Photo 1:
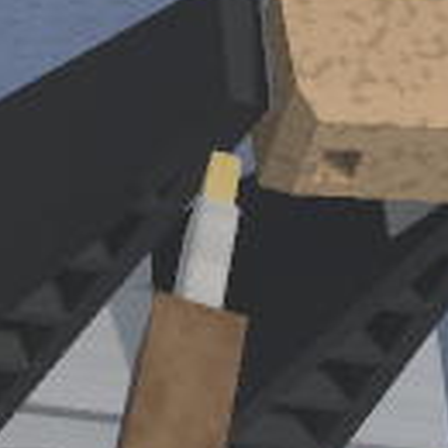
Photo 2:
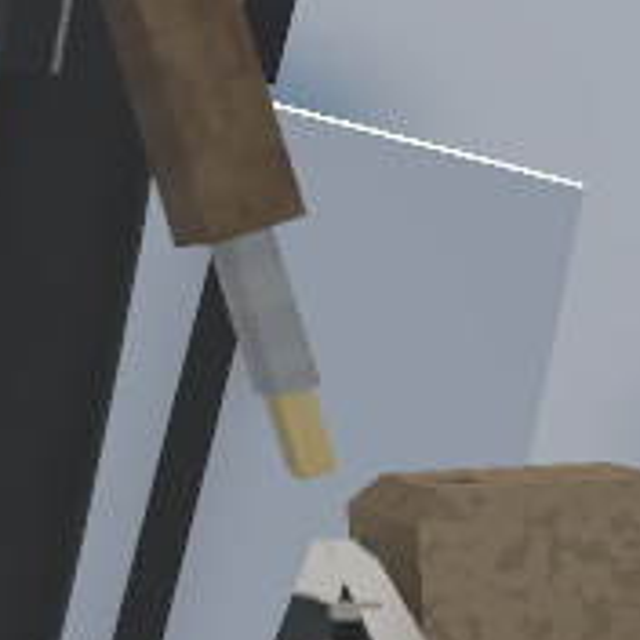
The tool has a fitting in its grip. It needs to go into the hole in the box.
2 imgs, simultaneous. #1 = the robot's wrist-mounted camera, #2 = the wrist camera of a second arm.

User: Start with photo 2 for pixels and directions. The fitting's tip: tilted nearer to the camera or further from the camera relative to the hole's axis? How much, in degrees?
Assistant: Further, 6°
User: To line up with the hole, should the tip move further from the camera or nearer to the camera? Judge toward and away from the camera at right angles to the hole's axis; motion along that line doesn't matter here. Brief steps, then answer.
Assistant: Photo 2: tip at (313, 473), hole at (453, 480)
Photo 1: tip at (223, 164), hole at (338, 166)
Let g be the gap along the axis, d the offset away from photo 2's camera, and s the offset to the right in photo 2
s ≈ -11.1 mm
In photo 2 it looks 0.6 mm out along the axis: 0.99 g + 0.1 d = 0.6
In photo 1 it looks -10.6 mm across the axis (right is positive): 0.62 d + 0.79 s = -10.6
Solving: g = 0.9 mm, d = -3.0 mm
=> Further
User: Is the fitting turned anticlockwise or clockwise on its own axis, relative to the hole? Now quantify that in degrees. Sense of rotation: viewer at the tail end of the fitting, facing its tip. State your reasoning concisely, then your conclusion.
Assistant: Across its tip, its midline runs from (299, 478) to (326, 468)
Matched to the hole, that would run from (299, 478) to (326, 468)
So it's rolled about 0°
=> 0°
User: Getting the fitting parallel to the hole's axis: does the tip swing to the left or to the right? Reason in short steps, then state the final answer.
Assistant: Tip at (313, 473)
30 mm back along its center line: (202, 112)
If it were straight, that would be at (295, 98)
The difference has a component of 91.5 px to the left
At about 12.2 px/mm, that's 91.5 / 12.2 = 7.5 mm
Its tail end leans asin(7.5 / 30) = 14° that way, so its tip points to the right
=> Left
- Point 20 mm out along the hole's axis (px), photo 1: (374, 350)
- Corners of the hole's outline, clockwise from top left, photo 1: (326, 150), (362, 152), (349, 181), (314, 179)
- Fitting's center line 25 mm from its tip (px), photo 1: (179, 387)
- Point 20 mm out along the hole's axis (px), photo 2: (438, 228)
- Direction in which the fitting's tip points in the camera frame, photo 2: [0.29, 0.95, -0.10]
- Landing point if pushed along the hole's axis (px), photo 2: (313, 486)
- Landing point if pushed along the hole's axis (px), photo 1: (222, 155)
